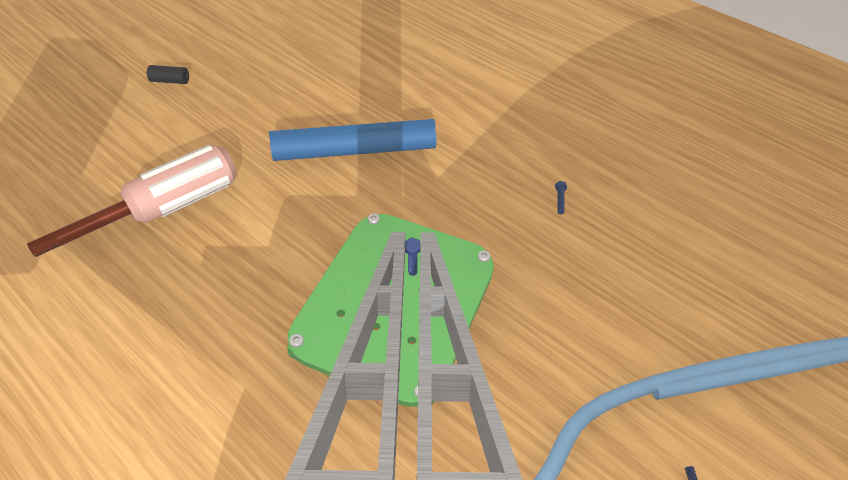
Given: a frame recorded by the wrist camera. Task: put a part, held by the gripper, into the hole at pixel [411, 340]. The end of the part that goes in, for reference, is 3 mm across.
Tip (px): [412, 272]
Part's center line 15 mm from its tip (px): [412, 247]
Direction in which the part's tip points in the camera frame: [-0.01, 0.53, 0.85]
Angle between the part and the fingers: 68°
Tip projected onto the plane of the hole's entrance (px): [412, 325]
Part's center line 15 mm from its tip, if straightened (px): [413, 242]

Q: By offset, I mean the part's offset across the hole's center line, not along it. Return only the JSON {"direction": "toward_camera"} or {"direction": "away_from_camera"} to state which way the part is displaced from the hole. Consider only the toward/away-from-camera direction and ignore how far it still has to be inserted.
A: {"direction": "away_from_camera"}

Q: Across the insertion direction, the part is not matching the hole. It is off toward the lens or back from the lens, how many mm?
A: Back from the lens, 6.2 mm.

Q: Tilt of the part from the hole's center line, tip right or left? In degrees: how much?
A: 0°

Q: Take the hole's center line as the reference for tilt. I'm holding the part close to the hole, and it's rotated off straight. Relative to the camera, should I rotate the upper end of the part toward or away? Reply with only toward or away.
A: away

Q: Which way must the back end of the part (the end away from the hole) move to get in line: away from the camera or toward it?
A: Away from the camera
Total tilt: 7°
